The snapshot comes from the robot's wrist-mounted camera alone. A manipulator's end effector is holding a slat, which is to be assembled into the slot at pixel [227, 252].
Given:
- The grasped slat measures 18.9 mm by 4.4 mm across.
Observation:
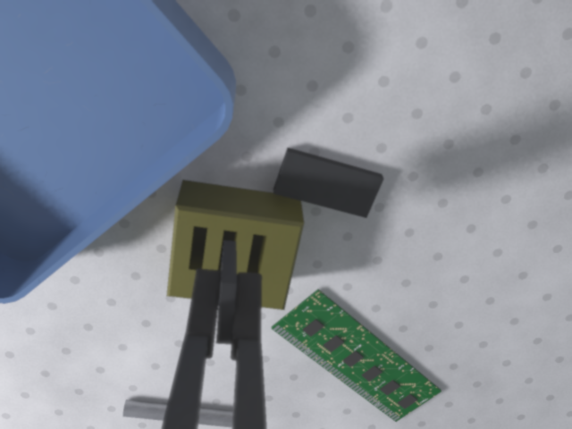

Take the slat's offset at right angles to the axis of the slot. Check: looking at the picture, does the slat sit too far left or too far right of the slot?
Too far right
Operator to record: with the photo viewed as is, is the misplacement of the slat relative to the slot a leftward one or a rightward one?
Rightward
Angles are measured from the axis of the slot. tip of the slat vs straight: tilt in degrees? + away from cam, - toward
+15°
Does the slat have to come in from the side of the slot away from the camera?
No
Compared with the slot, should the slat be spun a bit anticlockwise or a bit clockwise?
clockwise
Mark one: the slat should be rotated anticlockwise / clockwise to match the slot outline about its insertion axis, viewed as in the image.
clockwise
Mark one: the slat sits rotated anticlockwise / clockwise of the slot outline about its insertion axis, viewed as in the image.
anticlockwise
